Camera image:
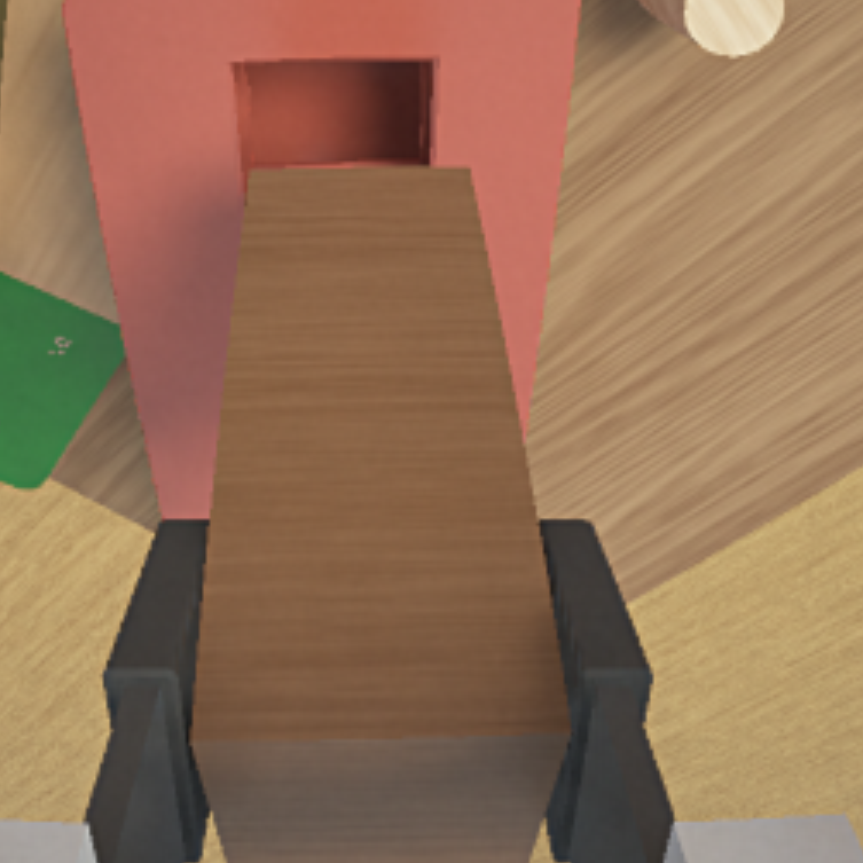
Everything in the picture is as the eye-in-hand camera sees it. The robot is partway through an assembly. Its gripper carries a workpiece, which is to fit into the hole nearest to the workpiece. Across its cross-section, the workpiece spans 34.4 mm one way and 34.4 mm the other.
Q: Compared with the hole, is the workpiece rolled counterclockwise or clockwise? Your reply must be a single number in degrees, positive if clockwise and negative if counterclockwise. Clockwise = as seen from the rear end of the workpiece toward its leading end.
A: 0
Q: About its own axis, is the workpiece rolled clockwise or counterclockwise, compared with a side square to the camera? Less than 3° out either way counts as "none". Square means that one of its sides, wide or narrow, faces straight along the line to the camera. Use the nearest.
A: none
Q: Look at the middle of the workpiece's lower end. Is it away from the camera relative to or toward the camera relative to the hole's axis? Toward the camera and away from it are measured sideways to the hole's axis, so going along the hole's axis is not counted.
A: away
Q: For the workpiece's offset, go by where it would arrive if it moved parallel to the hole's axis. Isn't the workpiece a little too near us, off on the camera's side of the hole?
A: No
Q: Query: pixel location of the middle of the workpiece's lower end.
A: (360, 256)
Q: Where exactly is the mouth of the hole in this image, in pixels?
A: (335, 148)
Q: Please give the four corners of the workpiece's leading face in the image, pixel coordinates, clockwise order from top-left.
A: (249, 170), (469, 167), (457, 336), (263, 339)
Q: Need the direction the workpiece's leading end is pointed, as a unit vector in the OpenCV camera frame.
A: [-0.03, -0.80, 0.60]
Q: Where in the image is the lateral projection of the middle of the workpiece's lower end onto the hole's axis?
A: (335, 251)
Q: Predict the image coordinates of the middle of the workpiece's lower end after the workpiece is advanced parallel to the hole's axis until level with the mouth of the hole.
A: (356, 152)
